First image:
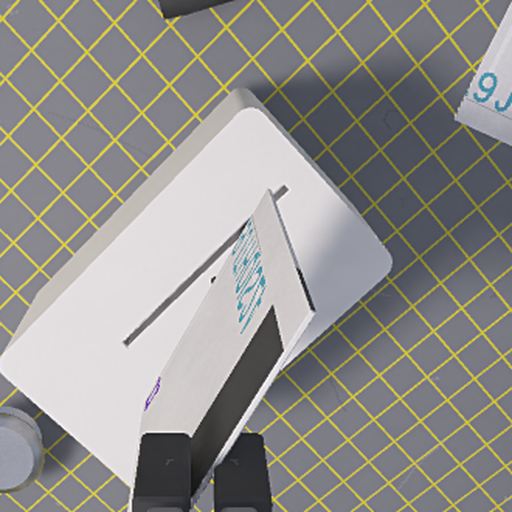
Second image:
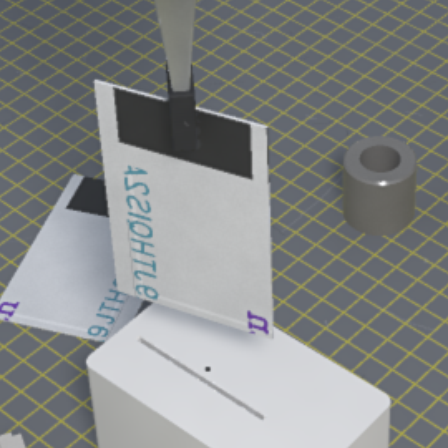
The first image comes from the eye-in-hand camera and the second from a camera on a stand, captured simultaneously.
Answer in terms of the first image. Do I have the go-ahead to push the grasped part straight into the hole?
No. Twist the grasped part 16.1° clockwise, as seen from its tail end. Then push it straight in.
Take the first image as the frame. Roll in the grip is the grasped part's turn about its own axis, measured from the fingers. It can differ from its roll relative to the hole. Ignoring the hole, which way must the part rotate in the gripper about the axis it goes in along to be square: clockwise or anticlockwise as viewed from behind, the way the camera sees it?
anticlockwise
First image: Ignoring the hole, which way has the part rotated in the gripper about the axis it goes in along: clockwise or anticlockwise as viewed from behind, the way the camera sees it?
clockwise
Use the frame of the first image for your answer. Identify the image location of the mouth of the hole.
[203, 268]
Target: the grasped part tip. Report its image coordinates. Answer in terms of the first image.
[204, 301]
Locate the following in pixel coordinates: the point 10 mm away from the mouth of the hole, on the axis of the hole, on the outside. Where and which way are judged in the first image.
[203, 279]
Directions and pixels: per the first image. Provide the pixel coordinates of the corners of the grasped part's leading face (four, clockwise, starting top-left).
[264, 193], [268, 196], [150, 399], [146, 397]
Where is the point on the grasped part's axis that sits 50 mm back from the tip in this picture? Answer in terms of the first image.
[204, 385]
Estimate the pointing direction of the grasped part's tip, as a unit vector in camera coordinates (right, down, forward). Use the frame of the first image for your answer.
[0.00, -0.43, 0.90]
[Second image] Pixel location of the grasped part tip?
[194, 314]
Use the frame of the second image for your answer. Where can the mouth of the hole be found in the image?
[199, 376]
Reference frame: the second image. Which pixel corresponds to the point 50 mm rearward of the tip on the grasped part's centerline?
[186, 197]
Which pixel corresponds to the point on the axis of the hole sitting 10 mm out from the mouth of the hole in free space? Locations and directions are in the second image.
[198, 355]
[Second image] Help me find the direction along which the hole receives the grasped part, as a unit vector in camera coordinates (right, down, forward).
[0.02, 0.75, 0.66]
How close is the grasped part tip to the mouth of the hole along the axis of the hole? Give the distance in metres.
0.0291 m
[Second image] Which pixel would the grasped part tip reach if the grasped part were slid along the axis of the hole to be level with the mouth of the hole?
[198, 376]
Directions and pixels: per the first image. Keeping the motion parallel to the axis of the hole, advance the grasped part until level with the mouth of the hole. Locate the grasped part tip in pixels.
[204, 267]
